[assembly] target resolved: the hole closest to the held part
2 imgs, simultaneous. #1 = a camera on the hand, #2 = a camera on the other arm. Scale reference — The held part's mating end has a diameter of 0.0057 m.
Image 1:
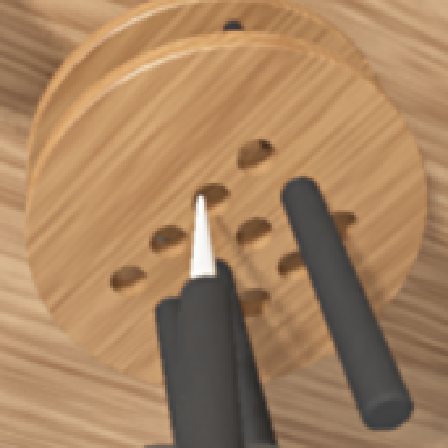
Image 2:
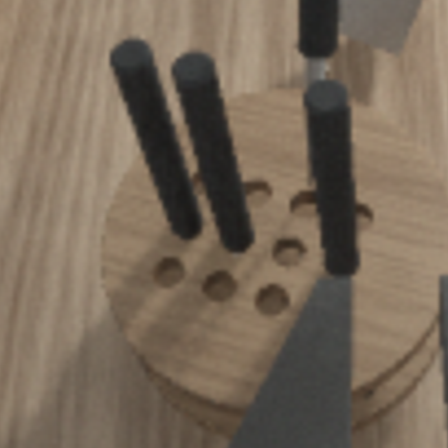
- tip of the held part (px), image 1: [201, 199]
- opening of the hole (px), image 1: [211, 200]
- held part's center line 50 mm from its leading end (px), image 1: [204, 294]
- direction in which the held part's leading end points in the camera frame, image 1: [0.00, -0.49, 0.87]
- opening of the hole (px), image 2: [305, 205]
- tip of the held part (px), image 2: [308, 186]
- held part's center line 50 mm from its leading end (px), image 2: [317, 51]
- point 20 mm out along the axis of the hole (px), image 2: [300, 167]
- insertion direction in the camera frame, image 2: [0.02, 0.53, 0.85]
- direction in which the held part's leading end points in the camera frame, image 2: [-0.08, 0.68, 0.73]
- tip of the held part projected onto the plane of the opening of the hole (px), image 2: [309, 192]
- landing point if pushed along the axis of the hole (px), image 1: [199, 191]
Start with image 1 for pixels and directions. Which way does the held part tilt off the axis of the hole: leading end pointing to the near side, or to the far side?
far side
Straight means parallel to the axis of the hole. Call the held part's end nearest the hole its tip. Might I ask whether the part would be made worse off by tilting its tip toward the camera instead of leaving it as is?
No
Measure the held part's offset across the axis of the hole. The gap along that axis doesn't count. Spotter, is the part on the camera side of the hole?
Yes
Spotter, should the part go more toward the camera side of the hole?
No
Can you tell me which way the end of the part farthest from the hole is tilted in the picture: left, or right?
Left
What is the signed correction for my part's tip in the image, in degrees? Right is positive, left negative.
-4°
